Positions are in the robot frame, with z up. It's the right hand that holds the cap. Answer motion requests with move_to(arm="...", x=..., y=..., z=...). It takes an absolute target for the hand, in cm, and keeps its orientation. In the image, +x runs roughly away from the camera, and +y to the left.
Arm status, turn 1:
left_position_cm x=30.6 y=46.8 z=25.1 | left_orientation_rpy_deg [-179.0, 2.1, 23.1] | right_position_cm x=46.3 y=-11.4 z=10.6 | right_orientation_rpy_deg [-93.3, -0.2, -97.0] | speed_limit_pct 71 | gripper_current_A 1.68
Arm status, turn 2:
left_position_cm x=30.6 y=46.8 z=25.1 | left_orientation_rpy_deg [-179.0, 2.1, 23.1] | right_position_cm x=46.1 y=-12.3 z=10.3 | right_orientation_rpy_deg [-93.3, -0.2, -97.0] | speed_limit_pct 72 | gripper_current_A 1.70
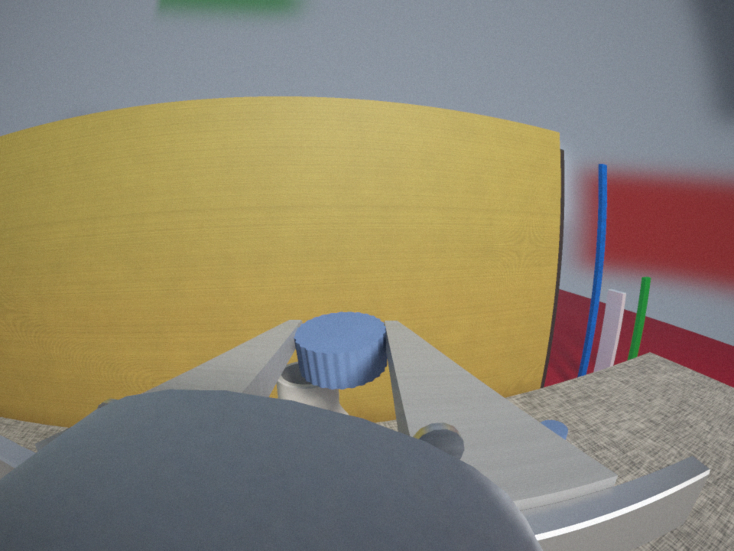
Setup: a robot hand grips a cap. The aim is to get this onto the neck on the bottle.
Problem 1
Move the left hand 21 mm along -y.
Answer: move_to(arm="left", x=30.6, y=44.7, z=25.1)

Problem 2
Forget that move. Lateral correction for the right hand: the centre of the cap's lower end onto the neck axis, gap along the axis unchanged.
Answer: move_to(arm="right", x=48.5, y=-10.6, z=10.3)
